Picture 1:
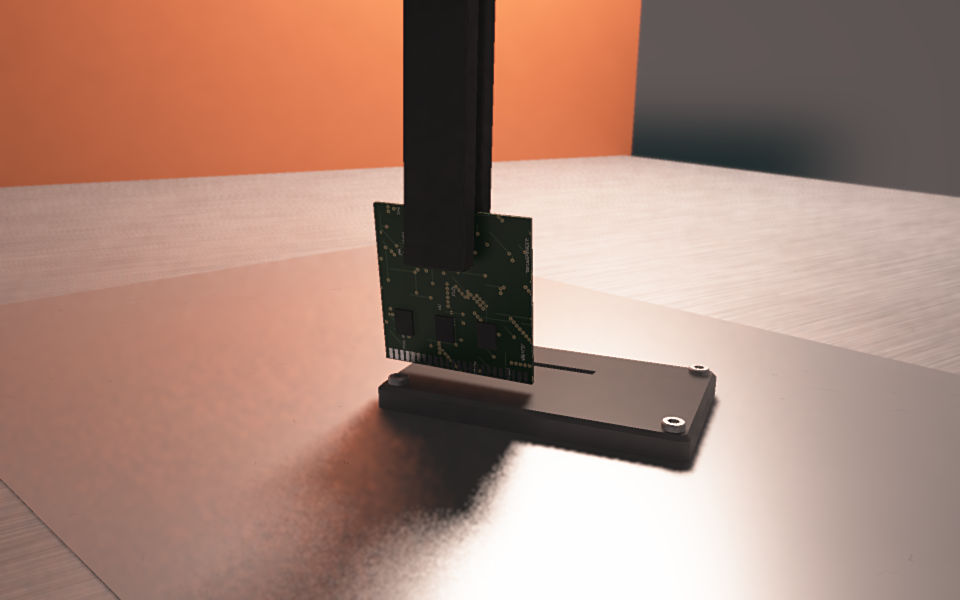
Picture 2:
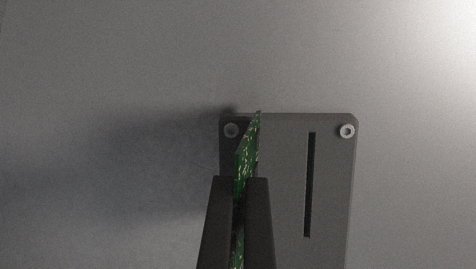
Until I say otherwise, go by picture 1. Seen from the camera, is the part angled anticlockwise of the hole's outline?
No
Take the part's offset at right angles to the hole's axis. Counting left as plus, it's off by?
19.2 mm
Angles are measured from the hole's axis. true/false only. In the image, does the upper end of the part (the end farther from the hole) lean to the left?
true
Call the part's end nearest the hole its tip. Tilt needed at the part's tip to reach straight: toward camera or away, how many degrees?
Toward, 8.4°
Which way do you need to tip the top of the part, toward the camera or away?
away
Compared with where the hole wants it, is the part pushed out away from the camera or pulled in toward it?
Pulled in
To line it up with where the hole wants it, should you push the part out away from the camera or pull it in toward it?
Push out
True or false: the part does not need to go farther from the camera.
False
